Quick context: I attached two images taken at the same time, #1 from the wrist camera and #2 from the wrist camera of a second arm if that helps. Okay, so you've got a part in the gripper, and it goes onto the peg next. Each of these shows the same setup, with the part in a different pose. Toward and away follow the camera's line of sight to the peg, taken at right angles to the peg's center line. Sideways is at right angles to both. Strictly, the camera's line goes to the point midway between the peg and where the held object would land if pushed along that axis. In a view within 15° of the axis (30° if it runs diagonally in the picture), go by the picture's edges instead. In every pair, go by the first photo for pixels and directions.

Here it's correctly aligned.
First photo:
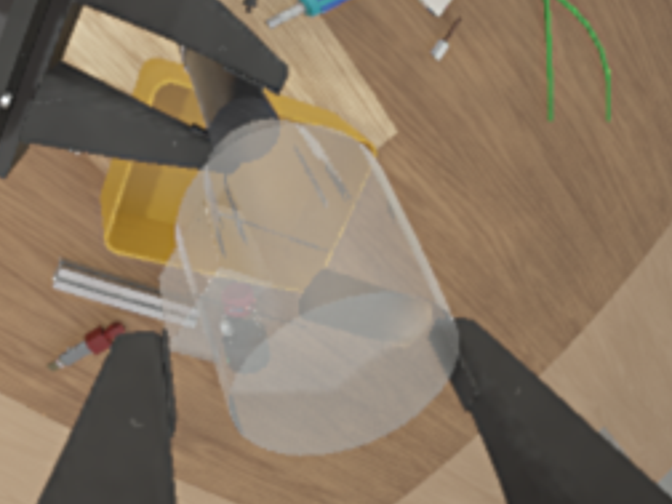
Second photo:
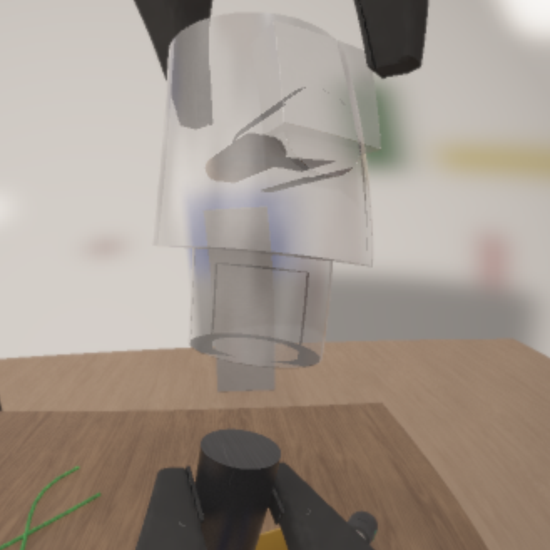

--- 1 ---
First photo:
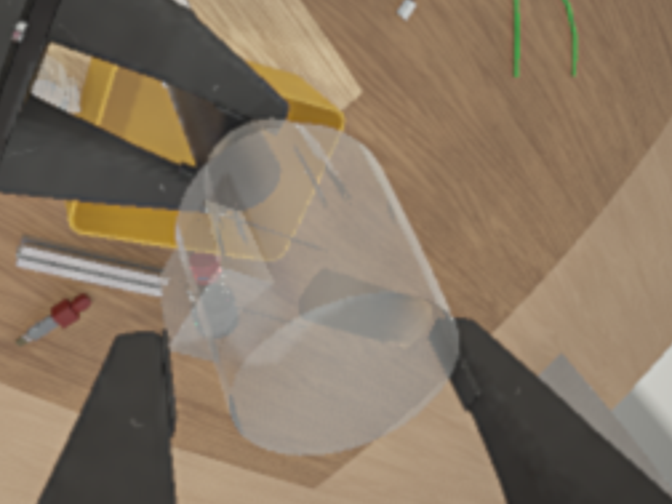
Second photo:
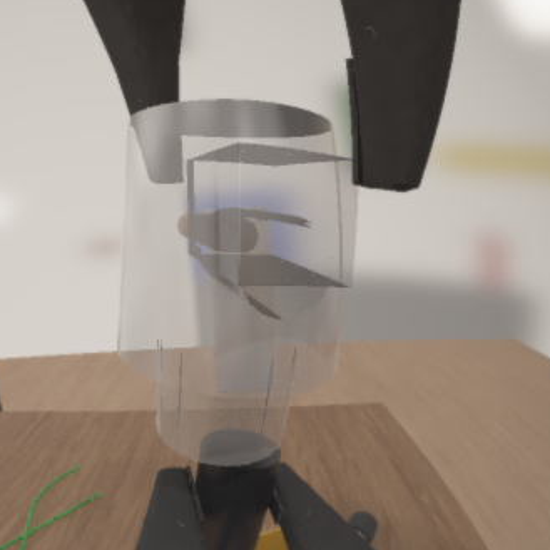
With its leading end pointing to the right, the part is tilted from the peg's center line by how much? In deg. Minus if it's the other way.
1.9
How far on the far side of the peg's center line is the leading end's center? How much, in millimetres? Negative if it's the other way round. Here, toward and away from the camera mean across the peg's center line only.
-2.3
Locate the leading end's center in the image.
(265, 175)
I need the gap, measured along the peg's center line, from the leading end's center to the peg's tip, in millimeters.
4.9

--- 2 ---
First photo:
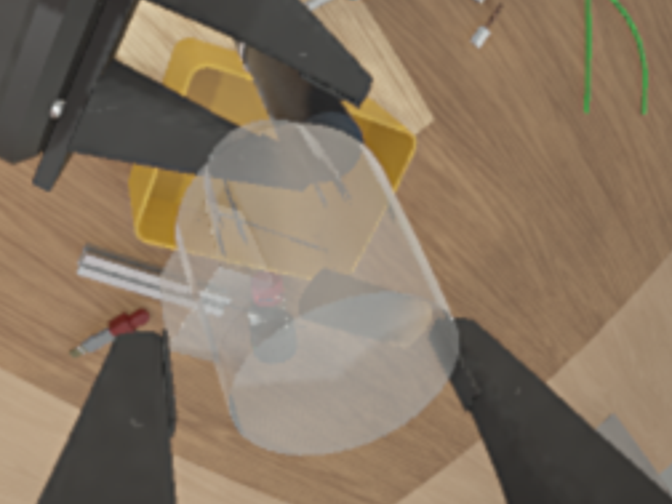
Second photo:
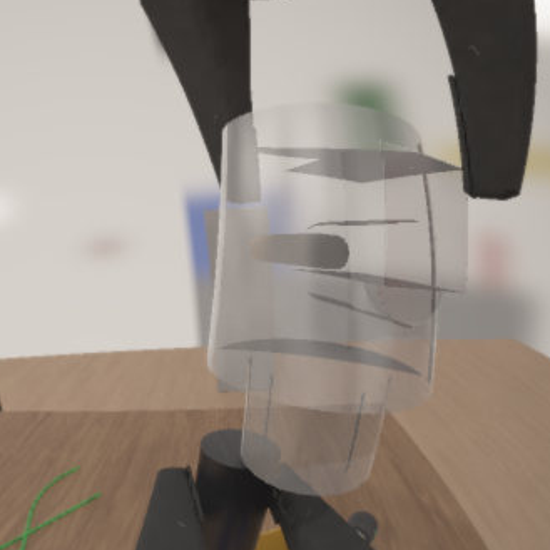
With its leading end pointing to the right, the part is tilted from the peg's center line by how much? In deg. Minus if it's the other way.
-2.7
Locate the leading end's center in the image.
(265, 175)
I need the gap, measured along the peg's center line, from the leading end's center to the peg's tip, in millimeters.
3.3

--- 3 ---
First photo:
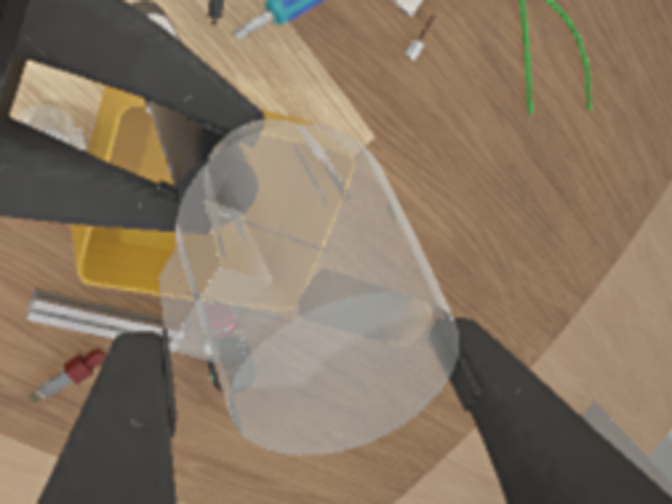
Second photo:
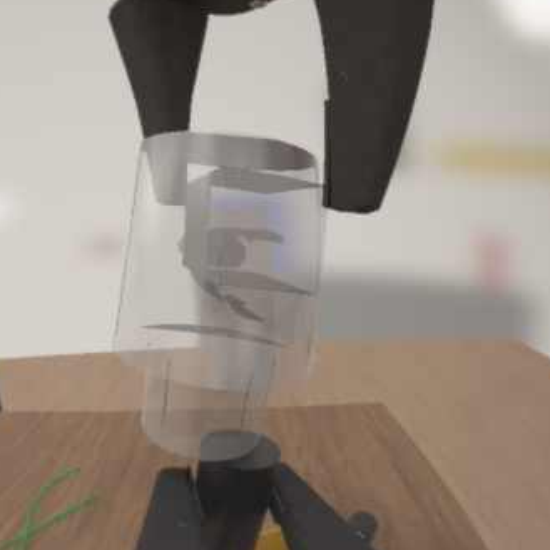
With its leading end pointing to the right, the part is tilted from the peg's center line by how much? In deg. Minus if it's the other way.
3.5
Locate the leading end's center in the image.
(265, 175)
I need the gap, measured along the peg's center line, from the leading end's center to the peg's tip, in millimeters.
1.1
